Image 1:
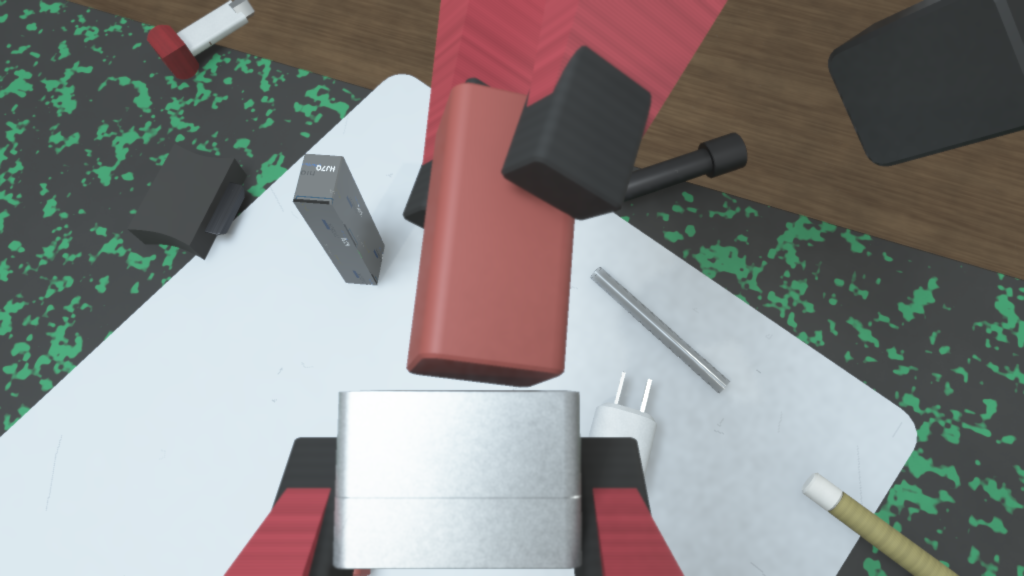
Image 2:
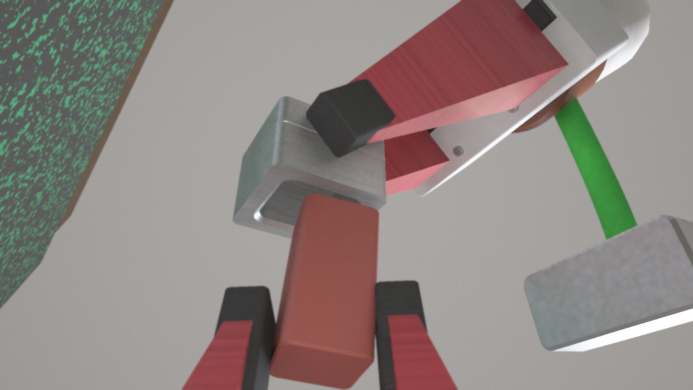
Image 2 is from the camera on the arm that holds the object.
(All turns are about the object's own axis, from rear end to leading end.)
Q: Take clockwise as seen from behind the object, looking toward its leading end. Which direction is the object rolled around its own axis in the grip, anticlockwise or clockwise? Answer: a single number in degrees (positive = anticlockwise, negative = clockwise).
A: -18

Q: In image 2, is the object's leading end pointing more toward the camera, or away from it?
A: away

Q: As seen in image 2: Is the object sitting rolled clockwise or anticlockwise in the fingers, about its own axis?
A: clockwise

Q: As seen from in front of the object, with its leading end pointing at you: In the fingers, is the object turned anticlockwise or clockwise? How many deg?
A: anticlockwise, 18°
